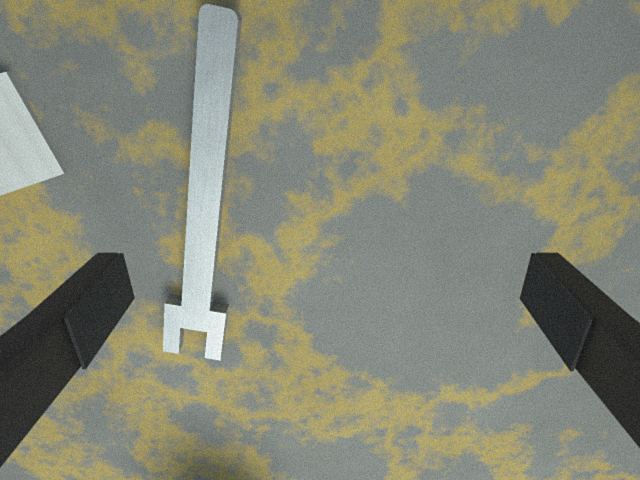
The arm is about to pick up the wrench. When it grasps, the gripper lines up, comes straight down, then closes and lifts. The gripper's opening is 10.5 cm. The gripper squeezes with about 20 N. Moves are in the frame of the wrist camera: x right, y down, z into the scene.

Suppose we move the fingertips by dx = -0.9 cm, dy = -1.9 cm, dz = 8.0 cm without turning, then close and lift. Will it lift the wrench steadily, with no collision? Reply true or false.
false
